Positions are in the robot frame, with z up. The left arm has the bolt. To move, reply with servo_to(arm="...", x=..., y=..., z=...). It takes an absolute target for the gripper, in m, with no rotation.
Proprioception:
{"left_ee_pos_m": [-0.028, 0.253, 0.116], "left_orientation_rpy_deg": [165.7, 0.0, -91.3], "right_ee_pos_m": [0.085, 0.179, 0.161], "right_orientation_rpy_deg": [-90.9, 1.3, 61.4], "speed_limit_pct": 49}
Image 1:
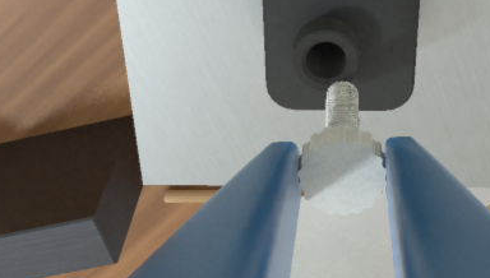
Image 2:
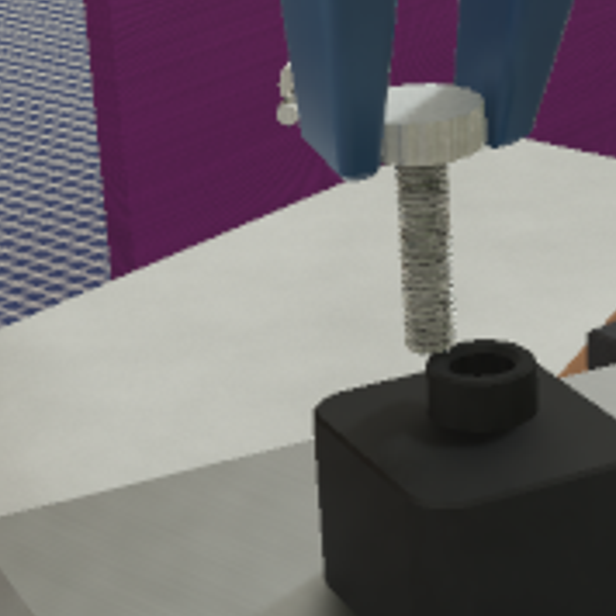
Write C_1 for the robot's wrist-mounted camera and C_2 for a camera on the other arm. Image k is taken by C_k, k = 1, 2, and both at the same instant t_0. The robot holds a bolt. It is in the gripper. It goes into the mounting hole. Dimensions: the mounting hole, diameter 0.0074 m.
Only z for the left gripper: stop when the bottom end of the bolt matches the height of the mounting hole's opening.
servo_to(arm="left", x=-0.028, y=0.253, z=0.116)
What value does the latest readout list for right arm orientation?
[-90.9, 1.3, 61.4]
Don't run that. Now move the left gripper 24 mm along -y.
servo_to(arm="left", x=-0.028, y=0.229, z=0.116)
